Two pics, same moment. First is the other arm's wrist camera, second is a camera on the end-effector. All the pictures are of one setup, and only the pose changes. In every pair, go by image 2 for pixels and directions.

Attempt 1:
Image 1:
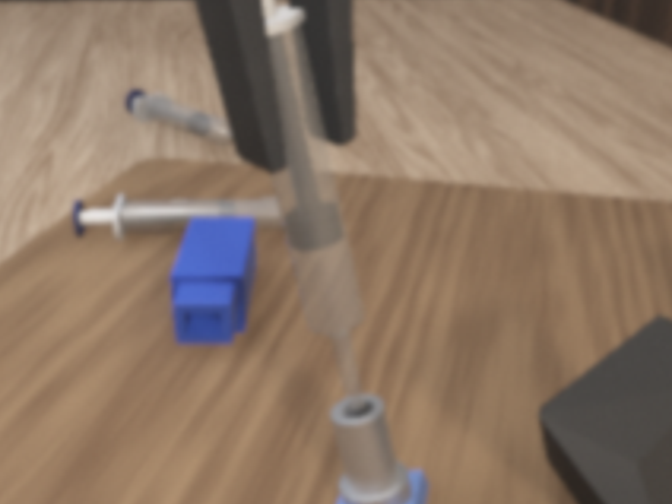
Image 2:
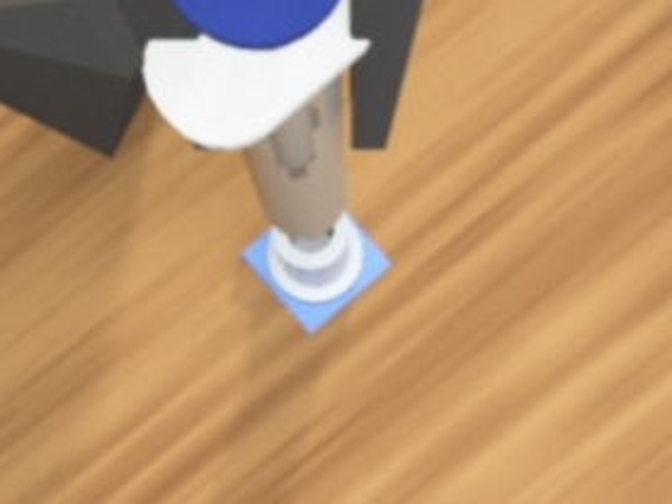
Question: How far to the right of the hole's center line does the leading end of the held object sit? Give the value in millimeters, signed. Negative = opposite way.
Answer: 0

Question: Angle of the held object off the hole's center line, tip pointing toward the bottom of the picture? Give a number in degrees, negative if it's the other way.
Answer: 0

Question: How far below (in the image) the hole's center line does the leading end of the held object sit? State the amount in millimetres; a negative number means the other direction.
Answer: 0

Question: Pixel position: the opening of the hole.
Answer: (310, 230)

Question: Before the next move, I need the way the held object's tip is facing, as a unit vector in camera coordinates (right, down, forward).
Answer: [0.00, 0.03, 1.00]

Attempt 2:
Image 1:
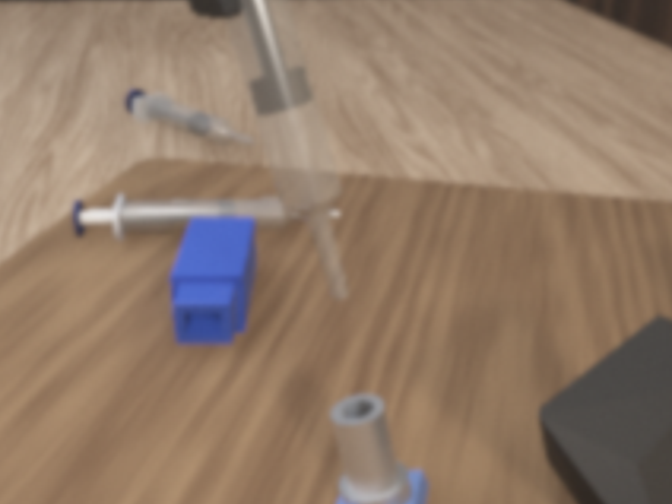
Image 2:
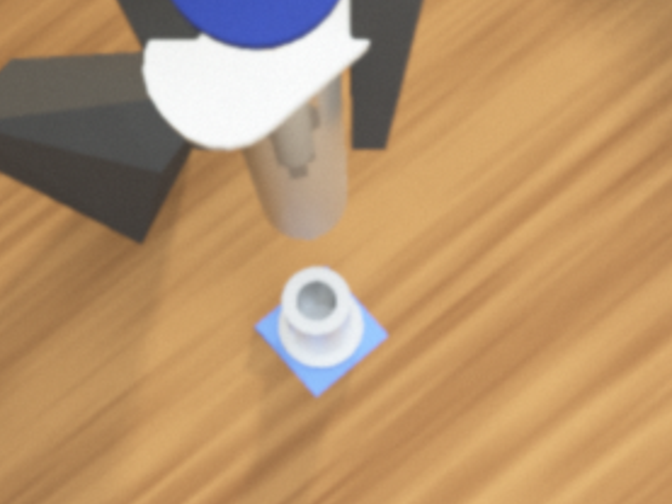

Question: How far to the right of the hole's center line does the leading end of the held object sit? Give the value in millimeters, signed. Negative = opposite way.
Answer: 0

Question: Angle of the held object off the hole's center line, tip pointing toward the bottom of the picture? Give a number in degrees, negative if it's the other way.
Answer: -6

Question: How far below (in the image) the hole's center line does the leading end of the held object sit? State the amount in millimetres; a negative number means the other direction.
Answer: -4

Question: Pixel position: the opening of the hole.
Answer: (316, 300)

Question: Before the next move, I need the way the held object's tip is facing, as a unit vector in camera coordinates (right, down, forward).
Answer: [0.00, 0.03, 1.00]

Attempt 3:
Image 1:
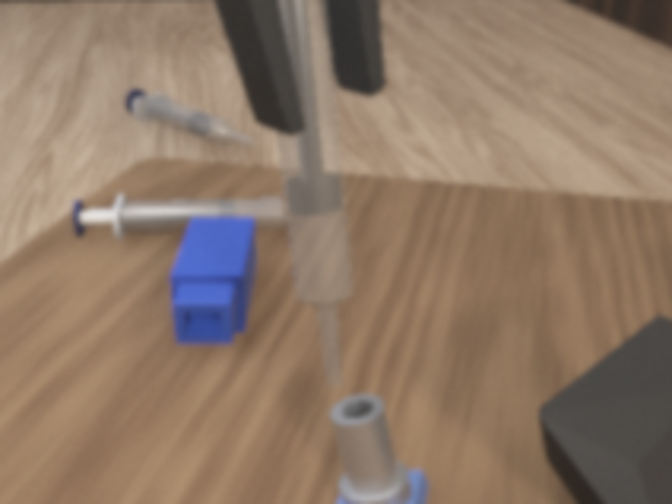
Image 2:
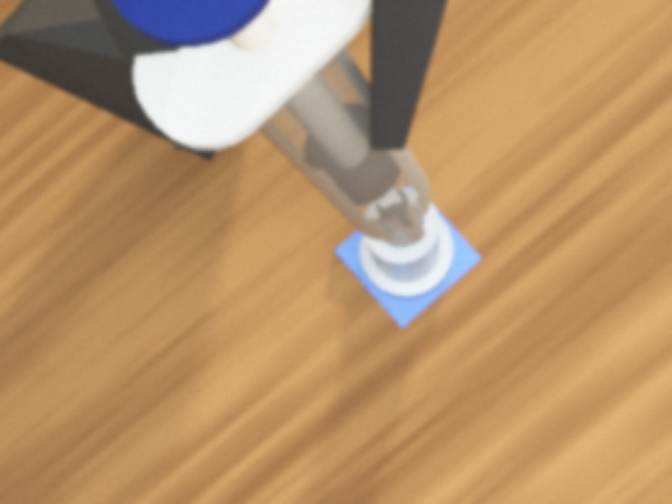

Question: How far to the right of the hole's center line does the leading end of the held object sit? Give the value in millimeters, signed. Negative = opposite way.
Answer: +2

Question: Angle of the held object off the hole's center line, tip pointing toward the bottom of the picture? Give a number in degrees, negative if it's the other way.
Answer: +1

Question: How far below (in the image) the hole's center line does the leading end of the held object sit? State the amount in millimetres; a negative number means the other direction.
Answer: +3

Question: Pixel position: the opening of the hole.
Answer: (400, 225)

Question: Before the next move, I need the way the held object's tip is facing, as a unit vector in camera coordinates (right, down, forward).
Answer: [0.21, 0.05, 0.98]

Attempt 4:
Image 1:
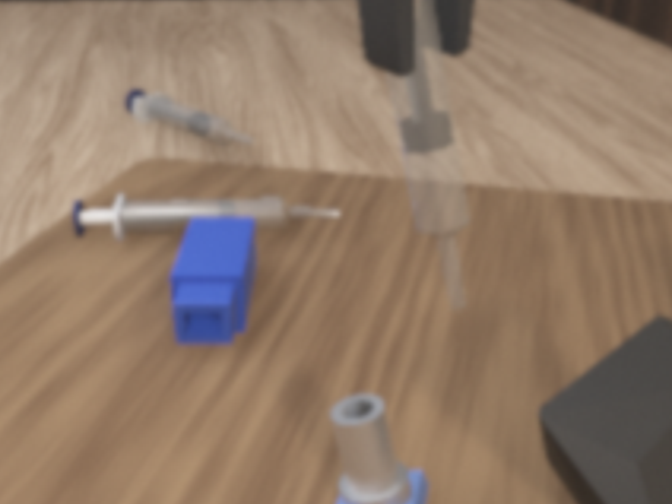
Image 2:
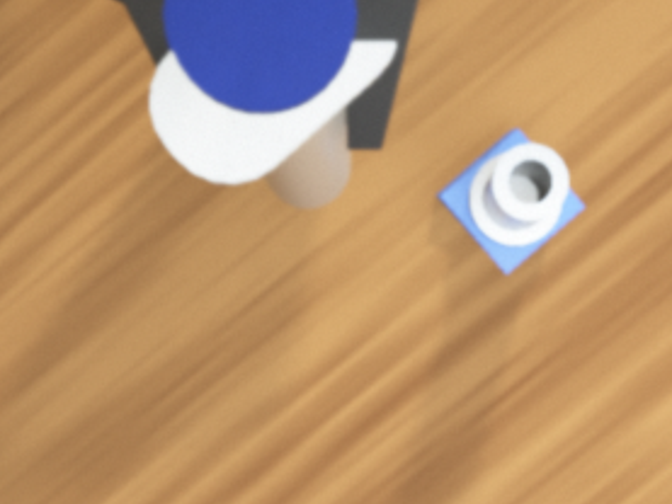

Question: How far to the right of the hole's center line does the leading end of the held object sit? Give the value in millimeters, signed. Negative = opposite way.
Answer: -34

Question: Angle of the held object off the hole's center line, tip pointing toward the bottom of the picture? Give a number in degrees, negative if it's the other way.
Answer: -1

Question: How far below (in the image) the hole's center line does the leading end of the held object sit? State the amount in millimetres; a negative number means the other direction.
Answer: +2

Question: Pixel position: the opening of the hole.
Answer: (530, 182)

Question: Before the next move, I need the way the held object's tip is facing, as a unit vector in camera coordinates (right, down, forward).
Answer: [0.00, -0.08, 1.00]

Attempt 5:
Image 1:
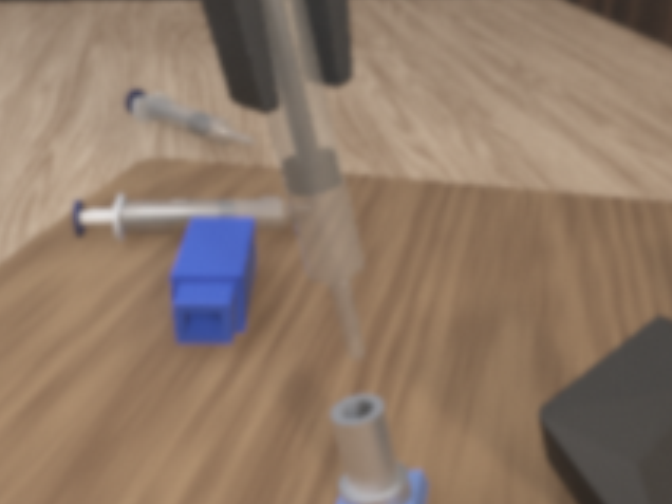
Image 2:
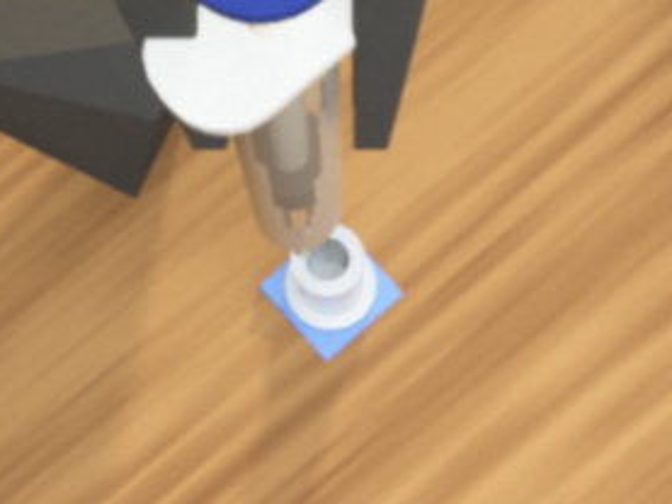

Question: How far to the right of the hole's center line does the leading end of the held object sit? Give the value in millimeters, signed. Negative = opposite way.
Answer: -3

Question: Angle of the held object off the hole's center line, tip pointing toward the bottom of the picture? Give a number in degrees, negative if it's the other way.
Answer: 0

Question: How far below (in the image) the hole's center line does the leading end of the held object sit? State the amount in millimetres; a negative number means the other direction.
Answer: +1

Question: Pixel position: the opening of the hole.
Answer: (327, 259)

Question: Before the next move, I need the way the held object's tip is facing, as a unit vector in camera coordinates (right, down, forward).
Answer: [-0.01, 0.08, 1.00]
